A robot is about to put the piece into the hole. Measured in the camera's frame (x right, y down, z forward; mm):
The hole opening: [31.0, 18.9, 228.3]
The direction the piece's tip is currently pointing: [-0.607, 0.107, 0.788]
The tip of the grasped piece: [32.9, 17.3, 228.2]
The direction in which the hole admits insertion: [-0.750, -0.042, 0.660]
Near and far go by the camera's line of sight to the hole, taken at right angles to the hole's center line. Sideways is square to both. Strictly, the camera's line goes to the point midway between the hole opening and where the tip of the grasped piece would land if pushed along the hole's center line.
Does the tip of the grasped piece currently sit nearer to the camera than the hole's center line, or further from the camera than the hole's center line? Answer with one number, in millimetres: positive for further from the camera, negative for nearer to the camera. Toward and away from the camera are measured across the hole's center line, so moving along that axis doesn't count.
1.0
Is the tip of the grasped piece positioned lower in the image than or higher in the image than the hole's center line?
Higher
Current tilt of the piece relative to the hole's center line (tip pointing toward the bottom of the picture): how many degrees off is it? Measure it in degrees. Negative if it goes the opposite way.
7
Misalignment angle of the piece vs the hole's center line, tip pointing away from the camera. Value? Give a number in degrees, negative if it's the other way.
12
